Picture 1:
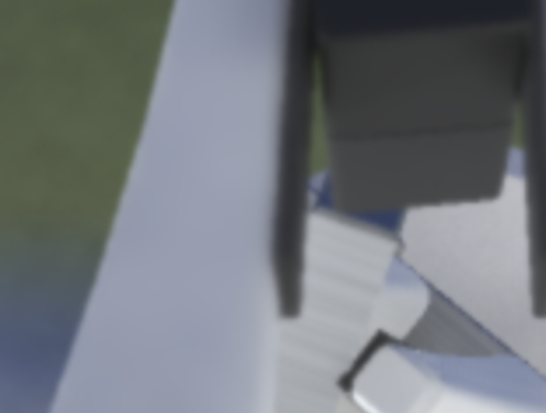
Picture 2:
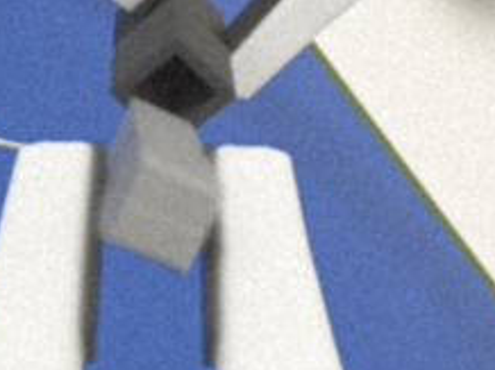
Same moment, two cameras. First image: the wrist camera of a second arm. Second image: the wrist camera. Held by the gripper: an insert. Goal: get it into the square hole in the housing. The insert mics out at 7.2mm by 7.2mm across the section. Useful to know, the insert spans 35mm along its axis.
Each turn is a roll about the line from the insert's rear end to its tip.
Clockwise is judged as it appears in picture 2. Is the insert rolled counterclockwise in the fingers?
No
